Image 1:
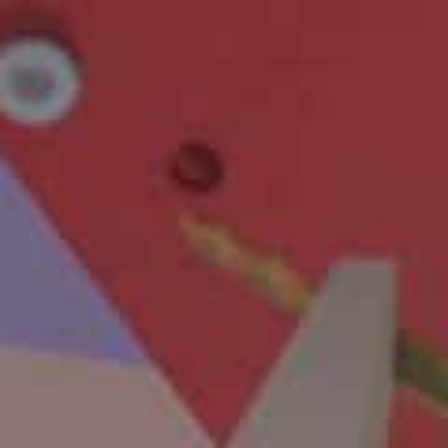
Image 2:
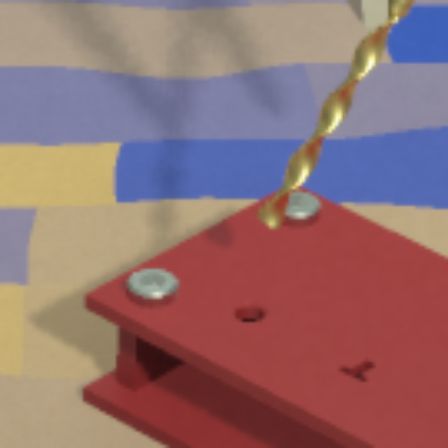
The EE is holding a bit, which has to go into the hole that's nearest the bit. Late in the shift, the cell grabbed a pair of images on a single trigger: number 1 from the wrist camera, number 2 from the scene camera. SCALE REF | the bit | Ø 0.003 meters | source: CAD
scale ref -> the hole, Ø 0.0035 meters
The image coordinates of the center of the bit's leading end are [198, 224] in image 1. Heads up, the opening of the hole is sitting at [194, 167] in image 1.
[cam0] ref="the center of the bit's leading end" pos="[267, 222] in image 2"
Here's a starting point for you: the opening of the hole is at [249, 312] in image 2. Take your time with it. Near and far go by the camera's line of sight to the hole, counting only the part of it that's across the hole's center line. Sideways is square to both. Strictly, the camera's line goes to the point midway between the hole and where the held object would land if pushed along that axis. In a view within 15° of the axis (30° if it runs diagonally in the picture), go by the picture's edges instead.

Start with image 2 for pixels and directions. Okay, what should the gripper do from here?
Swing the bit's rear end 27 degrees to the left and 16 degrees nearer to the camera, pivoting on its leading end. Move the bit 1.5 mm to the left and 1.4 mm nearer to the camera. Then slide it straight in.
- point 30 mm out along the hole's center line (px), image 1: [121, 368]
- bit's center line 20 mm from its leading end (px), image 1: [339, 315]
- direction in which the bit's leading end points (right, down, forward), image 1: [-0.51, -0.21, 0.84]
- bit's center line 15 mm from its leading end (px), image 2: [332, 113]
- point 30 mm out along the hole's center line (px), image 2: [260, 89]
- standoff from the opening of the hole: 11.6 mm
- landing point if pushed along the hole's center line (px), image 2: [262, 306]
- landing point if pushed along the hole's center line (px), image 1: [222, 155]
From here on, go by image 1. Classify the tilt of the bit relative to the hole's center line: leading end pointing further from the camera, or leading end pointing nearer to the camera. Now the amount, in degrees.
17 degrees further
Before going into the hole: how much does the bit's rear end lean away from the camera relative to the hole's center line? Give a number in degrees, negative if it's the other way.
-17
